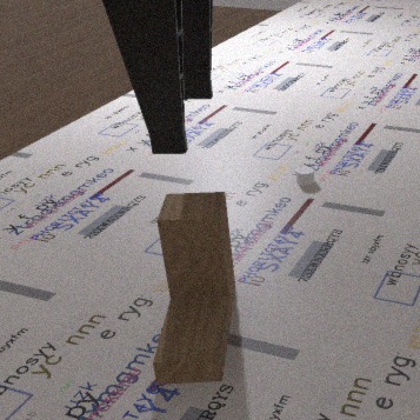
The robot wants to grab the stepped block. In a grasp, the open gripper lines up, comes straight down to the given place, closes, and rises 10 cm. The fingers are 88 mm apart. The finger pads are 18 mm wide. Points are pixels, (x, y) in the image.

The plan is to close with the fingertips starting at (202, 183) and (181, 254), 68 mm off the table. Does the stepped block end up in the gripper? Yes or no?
Yes
